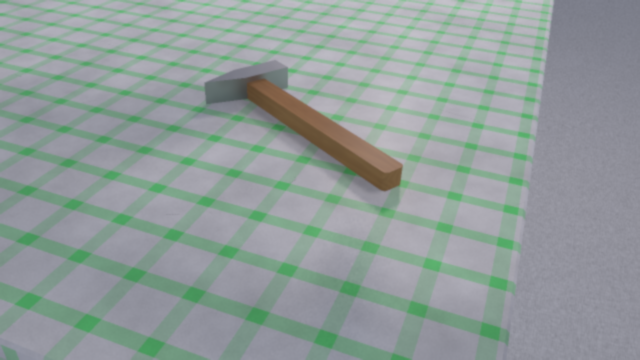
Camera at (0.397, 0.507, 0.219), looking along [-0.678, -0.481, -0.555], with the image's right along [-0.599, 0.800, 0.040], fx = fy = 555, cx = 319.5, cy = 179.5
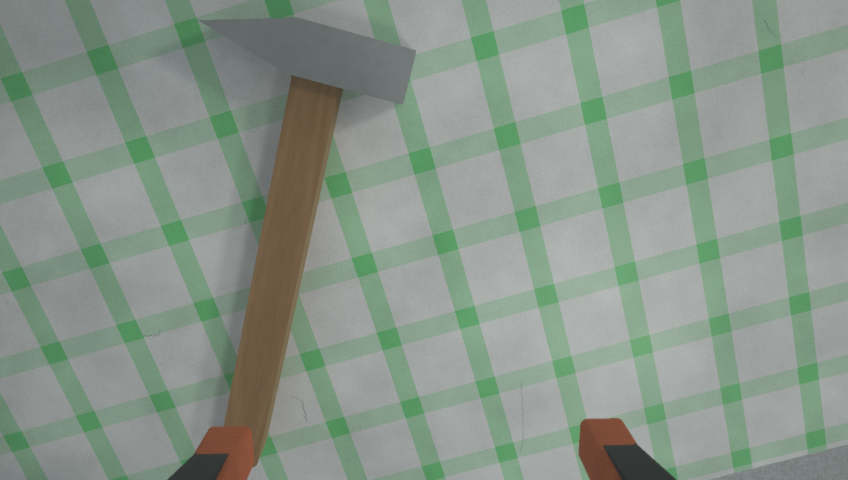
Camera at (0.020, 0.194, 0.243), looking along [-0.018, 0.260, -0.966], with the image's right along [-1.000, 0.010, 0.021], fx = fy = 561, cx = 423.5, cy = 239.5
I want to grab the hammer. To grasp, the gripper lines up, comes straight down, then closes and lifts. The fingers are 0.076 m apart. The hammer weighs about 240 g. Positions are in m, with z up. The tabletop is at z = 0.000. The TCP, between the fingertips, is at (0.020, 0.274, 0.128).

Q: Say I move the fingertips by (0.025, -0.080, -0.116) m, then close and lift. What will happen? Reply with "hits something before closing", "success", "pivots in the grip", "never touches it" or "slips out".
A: success
